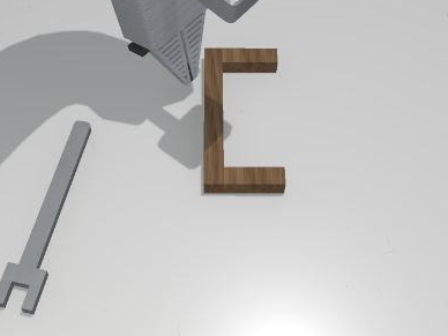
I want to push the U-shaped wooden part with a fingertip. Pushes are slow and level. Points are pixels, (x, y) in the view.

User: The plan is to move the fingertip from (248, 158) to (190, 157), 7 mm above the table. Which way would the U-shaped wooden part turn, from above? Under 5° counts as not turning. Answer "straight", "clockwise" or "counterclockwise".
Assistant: clockwise
